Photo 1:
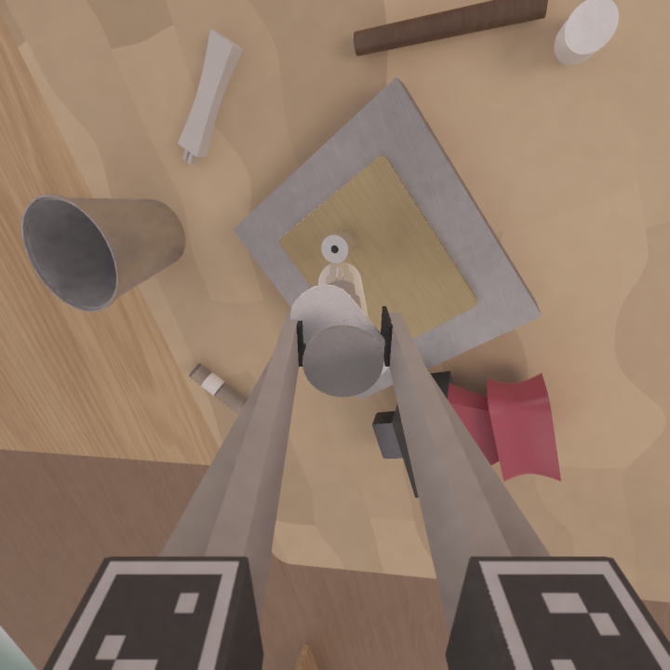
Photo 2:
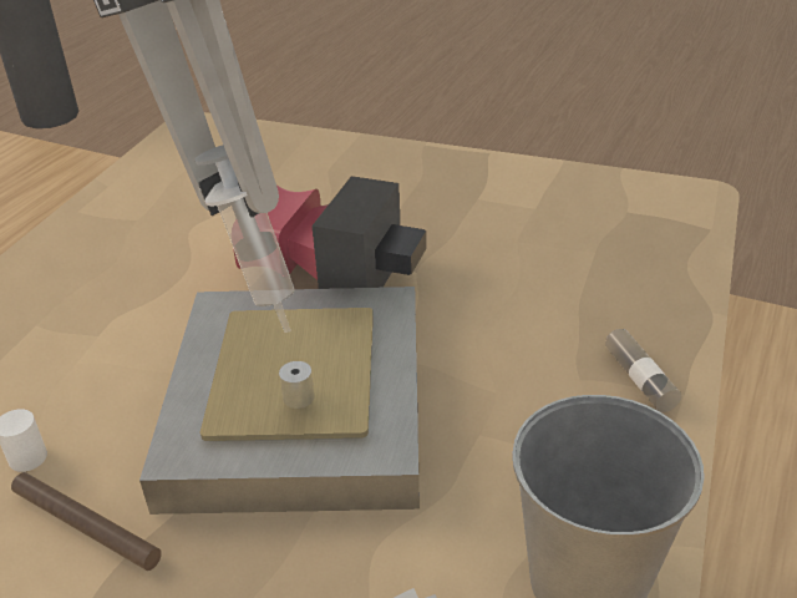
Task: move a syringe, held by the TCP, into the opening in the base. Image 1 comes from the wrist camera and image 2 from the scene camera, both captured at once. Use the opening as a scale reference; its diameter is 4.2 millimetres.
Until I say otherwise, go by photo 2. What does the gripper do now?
Swing the syringe's rear end 11° right and 14° toward the camera, pivoting on its tip. Move the syringe 1 mm right and 9 mm toward the camera. Then guide it straight in.
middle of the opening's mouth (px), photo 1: [334, 249]
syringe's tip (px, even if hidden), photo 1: [339, 270]
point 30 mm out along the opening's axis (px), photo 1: [313, 264]
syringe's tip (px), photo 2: [287, 331]
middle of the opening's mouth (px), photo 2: [295, 371]
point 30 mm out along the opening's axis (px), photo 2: [288, 318]
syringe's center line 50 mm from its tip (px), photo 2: [249, 229]
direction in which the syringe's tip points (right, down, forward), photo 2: [0.27, 0.87, 0.41]
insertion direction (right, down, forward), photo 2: [0.03, 0.80, 0.60]
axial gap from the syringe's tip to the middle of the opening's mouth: 16 mm
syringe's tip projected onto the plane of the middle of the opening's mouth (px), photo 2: [291, 358]
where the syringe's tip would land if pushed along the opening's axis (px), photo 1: [349, 261]
